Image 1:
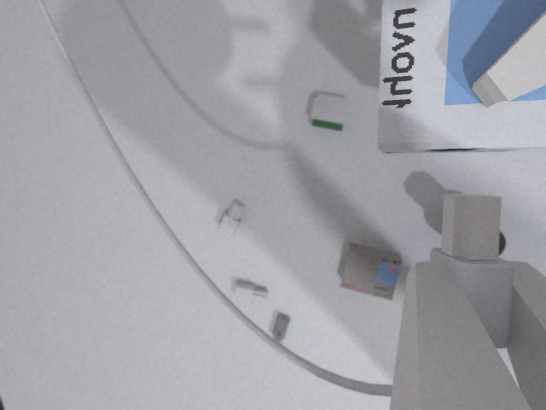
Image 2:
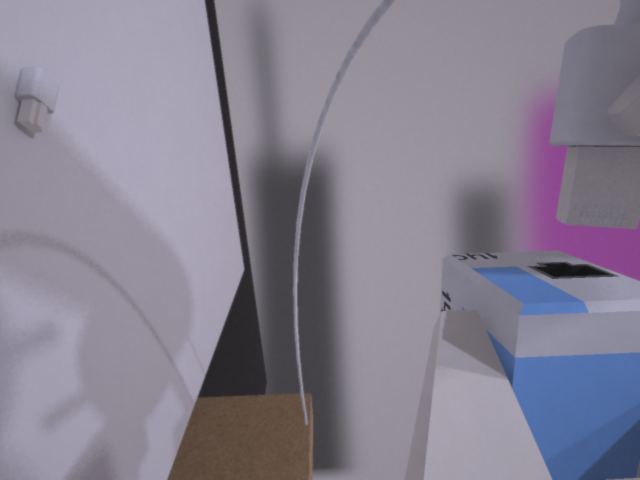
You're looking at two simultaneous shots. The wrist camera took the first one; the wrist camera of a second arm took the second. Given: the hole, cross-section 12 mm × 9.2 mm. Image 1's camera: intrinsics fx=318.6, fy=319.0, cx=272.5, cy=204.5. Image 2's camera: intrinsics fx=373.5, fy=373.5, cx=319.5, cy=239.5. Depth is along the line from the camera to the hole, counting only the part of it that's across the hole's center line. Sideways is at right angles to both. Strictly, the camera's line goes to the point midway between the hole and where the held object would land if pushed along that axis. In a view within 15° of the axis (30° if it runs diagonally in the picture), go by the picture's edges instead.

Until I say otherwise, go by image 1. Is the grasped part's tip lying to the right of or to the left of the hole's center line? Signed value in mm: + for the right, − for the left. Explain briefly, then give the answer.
Tip at x=471, y=194, hole at x=455, y=149
Gap along the axis ≈ 11.0 mm
Pushed straight in, it lands at x=474, y=149
Its miss has a component of 19.6 px to the right
Scale that way ≈ 4.78 px/mm
Offset = 19.6 / 4.78 = 4.1 mm
Answer: +4.1
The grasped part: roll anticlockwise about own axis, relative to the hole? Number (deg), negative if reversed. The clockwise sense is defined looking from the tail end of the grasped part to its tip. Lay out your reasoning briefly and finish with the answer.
Across its tip, its midline runs from x=453, y=194 to x=489, y=194
Matched to the hole, that would run from x=451, y=194 to x=492, y=195
So it's rolled about 19° clockwise
Answer: -19
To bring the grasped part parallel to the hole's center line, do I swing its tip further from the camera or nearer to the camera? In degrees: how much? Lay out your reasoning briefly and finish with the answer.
If it were straight, the grasped part would be seen about 95° from end-on
It's seen about 93° from end-on
Its tail end leans 95 - 93 = 2° nearer to the camera, so its tip points further from the camera
Answer: Nearer, 2°
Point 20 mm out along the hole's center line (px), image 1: x=449, y=229
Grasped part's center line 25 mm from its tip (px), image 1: x=466, y=293
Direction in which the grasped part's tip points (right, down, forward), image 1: [0.00, -1.00, -0.08]
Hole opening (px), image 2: x=570, y=271
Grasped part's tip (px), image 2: x=593, y=224
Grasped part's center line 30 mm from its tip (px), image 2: x=624, y=59
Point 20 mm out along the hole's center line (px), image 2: x=582, y=177
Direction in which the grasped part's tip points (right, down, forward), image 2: [-0.02, 0.97, 0.23]
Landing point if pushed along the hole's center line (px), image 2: x=586, y=277
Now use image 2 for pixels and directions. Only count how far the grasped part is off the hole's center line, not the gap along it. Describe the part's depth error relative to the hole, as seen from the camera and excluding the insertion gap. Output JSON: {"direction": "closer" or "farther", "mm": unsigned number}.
{"direction": "closer", "mm": 3.0}
